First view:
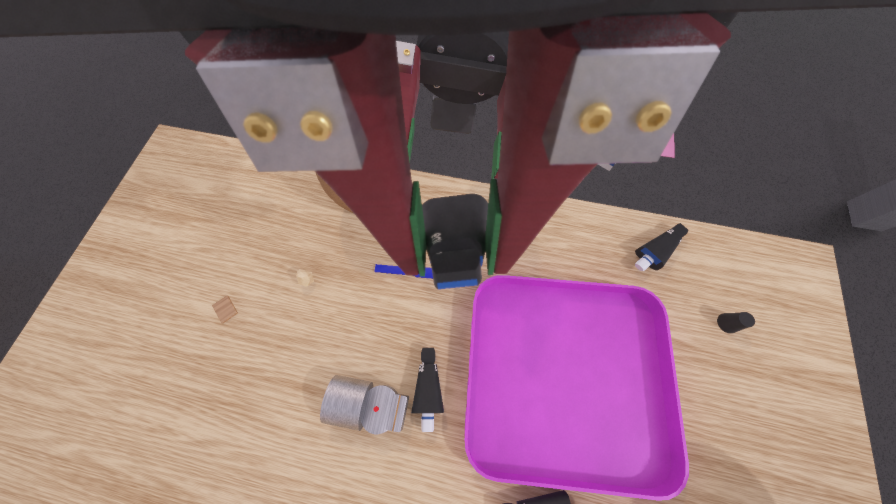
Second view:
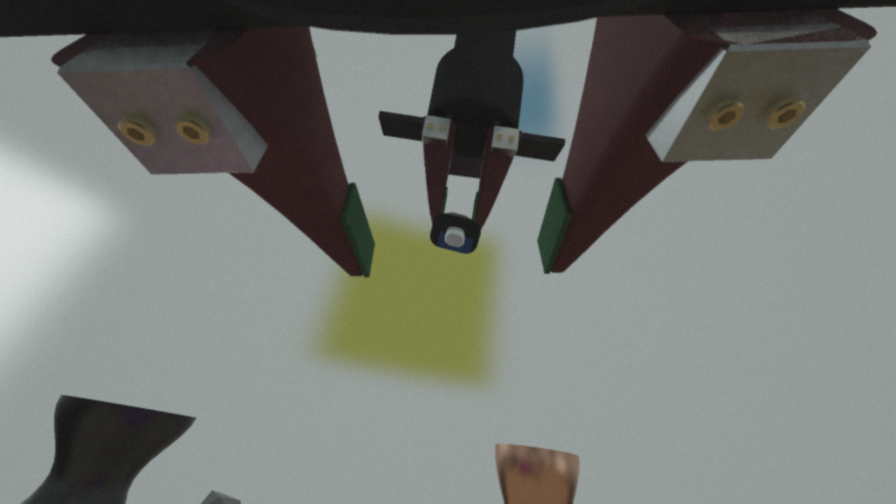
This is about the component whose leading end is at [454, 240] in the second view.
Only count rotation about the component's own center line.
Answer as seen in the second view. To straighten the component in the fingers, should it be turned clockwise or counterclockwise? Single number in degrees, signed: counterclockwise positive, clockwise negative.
+6
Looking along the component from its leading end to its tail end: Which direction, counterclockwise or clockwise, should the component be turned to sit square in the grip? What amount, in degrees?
counterclockwise, 6 degrees
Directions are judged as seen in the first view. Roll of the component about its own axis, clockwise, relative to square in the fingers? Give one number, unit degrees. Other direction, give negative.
-6
